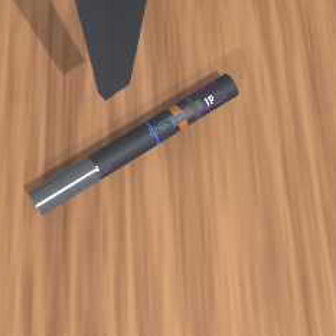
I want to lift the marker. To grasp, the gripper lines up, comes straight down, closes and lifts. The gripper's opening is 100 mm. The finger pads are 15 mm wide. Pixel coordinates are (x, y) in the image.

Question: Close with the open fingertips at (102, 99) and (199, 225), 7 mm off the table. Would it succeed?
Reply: Yes.
